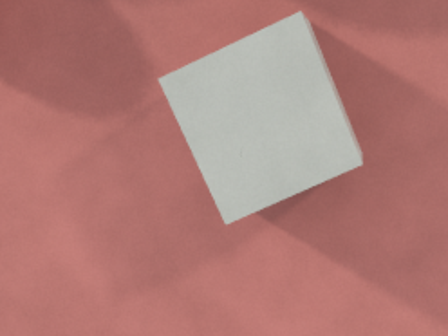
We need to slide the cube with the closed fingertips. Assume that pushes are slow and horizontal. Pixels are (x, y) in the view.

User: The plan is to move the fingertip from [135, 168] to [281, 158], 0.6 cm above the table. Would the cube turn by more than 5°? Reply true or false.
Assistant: true
